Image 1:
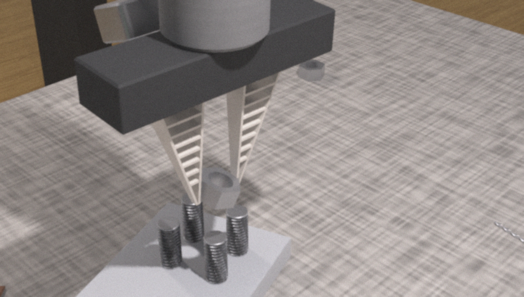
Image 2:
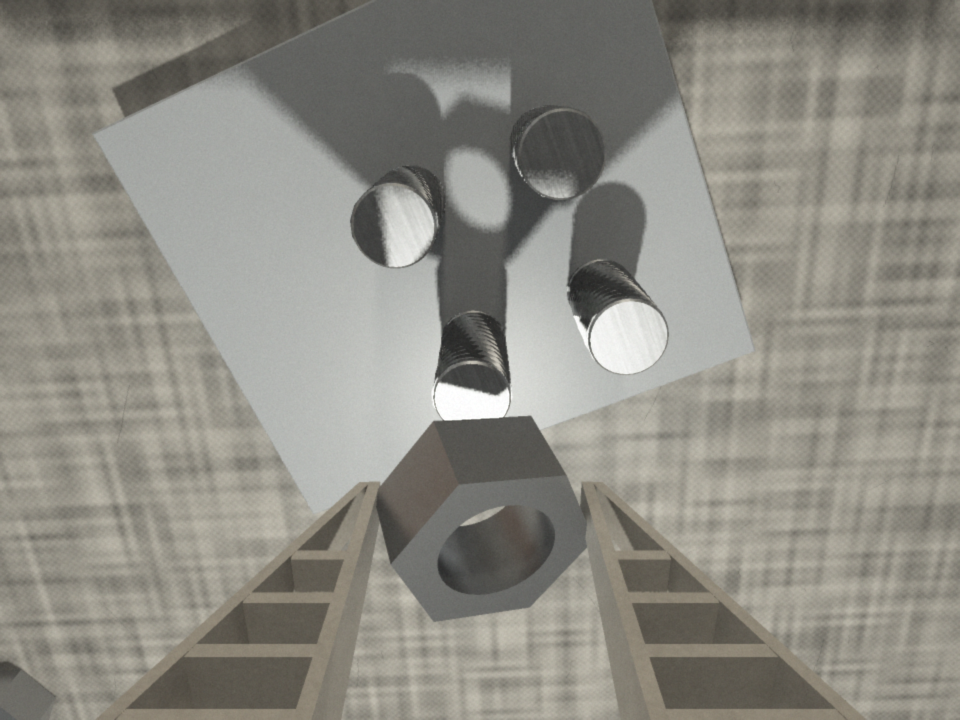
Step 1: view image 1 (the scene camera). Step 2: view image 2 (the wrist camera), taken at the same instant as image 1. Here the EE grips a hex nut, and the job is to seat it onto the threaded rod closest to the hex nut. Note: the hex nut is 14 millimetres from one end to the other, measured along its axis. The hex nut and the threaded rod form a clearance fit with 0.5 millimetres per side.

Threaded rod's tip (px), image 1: (215,237)
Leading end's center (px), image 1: (213,196)
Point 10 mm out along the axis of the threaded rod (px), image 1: (214,225)
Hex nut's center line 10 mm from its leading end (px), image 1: (219,184)
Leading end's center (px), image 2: (469,485)
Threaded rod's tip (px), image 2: (472,398)
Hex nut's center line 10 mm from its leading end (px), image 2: (489,532)
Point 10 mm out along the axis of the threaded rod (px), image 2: (471,420)
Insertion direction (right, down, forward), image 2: [0.00, -0.35, 0.94]
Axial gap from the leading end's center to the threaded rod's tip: 32.9 mm
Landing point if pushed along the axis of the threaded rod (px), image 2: (472,398)
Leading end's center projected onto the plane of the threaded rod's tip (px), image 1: (215,237)
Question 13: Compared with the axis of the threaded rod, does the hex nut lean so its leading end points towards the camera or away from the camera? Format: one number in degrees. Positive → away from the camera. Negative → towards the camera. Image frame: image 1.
-1
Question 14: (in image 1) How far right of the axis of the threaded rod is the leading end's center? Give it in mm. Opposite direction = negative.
0.0
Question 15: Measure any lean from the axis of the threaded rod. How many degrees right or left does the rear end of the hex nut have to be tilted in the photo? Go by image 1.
21° left.
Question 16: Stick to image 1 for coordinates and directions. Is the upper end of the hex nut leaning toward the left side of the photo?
No
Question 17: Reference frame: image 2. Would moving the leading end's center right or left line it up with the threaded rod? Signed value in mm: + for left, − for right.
0.0
